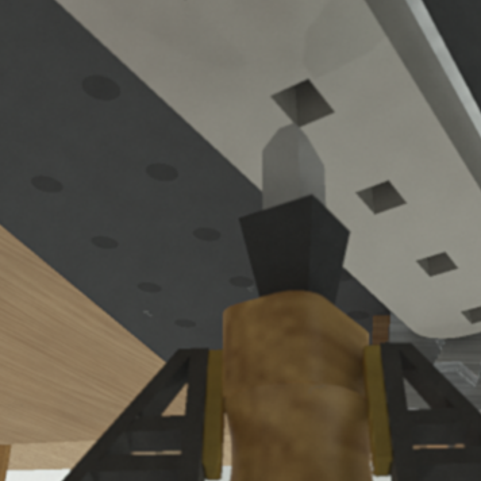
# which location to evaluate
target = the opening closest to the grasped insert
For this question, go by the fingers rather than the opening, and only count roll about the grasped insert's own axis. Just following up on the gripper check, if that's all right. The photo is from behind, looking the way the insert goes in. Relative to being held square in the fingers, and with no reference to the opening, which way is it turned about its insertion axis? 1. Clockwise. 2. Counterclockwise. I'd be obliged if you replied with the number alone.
2
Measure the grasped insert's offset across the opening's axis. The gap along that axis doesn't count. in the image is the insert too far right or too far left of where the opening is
too far left
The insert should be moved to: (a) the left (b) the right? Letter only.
b
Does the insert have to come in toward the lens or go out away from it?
out
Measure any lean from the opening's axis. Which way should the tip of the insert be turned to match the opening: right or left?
Left
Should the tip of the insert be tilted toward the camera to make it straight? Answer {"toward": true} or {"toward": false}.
{"toward": false}
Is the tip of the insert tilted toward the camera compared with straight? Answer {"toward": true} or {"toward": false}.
{"toward": true}
